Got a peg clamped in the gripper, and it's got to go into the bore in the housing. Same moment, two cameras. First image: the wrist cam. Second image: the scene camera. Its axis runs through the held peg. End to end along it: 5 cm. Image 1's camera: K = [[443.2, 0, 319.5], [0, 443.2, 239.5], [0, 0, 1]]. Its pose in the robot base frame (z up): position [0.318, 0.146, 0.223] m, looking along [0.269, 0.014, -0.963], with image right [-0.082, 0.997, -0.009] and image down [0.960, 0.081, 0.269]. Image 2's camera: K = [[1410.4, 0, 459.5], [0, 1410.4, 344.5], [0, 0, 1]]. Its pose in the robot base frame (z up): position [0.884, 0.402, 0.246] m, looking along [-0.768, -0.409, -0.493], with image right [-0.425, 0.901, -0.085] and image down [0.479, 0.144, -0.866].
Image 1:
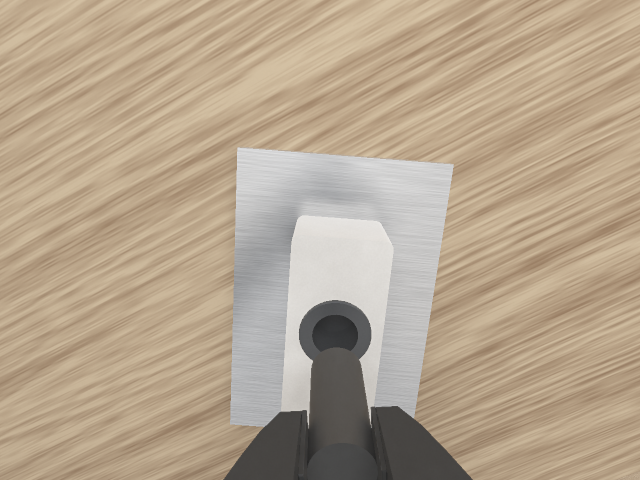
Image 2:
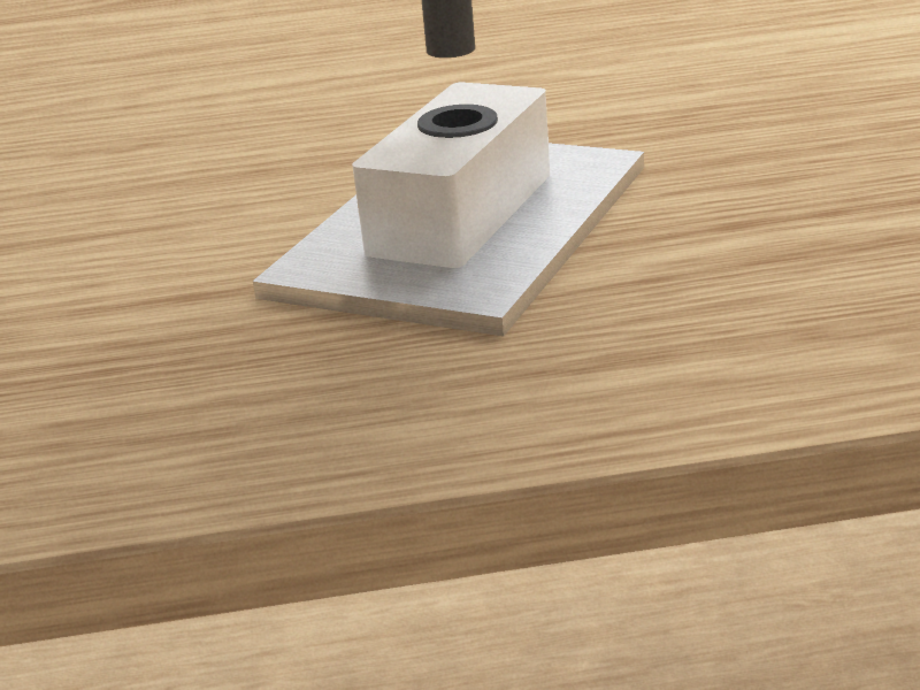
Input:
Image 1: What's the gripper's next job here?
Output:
It's lined up and straight, so push it straight in.
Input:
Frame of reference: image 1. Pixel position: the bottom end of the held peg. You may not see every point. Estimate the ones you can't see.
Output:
(336, 370)
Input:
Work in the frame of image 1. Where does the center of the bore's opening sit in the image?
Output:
(335, 335)
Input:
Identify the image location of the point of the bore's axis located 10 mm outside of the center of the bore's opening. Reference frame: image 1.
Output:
(335, 347)
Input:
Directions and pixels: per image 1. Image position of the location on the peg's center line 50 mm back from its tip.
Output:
(342, 472)
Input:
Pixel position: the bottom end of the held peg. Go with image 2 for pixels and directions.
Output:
(450, 49)
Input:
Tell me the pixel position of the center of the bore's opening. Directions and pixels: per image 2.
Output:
(457, 118)
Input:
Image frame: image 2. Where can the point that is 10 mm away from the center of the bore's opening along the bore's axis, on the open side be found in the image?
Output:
(455, 94)
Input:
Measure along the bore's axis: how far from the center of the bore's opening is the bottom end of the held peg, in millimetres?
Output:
28 mm
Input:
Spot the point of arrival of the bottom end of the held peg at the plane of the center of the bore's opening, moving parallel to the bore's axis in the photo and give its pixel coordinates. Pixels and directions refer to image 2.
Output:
(457, 117)
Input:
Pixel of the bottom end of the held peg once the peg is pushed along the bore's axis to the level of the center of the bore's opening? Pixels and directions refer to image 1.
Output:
(334, 335)
